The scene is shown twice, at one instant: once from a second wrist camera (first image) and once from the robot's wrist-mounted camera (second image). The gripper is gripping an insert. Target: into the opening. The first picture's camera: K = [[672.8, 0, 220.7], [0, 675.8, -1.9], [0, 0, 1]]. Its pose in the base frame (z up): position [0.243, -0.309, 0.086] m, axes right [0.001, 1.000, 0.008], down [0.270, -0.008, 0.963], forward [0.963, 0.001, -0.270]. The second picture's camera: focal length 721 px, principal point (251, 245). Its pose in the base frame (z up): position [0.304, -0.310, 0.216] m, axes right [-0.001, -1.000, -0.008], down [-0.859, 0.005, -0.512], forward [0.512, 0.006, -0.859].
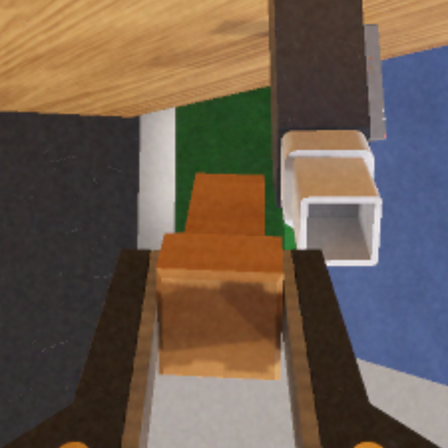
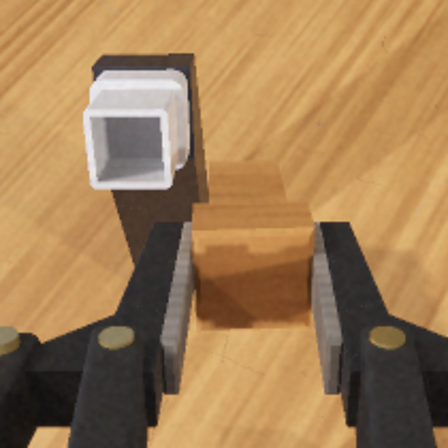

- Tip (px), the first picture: (229, 205)
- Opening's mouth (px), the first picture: (339, 232)
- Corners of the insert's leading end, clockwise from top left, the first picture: (195, 173), (264, 175), (263, 236), (196, 233)
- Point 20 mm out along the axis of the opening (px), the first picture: (357, 297)
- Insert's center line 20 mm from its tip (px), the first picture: (224, 263)
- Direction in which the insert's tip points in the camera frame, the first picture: [0.06, -0.25, 0.97]
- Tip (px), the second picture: (243, 192)
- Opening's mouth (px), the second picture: (128, 150)
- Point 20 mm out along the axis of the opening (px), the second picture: (111, 185)
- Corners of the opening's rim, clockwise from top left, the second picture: (89, 116), (160, 116), (165, 182), (97, 182)
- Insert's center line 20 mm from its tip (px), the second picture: (248, 236)
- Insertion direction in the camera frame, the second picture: [0.00, -0.45, 0.89]
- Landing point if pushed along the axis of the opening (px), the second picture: (243, 187)
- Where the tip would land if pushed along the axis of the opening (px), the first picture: (229, 198)
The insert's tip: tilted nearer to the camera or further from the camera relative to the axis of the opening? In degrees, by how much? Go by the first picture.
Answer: Further, 3°
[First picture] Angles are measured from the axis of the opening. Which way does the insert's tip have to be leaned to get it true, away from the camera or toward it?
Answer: Toward
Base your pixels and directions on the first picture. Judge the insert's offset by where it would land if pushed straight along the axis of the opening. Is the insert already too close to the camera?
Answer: Yes
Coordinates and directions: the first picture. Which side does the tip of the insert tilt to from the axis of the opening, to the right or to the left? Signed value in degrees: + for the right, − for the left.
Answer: 3
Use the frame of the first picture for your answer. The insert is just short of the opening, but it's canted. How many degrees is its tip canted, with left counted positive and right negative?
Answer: -3°
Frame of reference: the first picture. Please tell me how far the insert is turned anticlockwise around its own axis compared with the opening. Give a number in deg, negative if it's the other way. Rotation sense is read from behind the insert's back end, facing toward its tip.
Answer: -1
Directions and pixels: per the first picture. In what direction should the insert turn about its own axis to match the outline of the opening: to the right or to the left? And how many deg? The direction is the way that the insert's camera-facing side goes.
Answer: Left, 1°
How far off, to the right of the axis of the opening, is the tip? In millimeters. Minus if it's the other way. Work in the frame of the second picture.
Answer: 26
